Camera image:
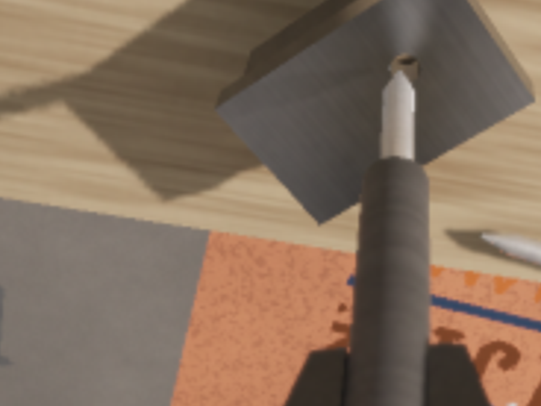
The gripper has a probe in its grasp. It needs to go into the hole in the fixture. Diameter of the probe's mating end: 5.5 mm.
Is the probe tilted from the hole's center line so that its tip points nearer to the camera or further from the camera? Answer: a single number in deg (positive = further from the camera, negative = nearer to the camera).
-0.9
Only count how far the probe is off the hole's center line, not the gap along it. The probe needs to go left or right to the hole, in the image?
Right
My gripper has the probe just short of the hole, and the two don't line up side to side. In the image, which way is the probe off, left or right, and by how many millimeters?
Left, 1.1 mm
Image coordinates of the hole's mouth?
(405, 68)
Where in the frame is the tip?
(399, 71)
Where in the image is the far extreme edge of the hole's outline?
(405, 83)
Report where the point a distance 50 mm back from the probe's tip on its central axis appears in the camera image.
(394, 231)
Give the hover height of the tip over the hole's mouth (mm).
3.5 mm
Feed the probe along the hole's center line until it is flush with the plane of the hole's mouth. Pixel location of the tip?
(400, 63)
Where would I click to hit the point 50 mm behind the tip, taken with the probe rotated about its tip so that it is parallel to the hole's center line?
(393, 227)
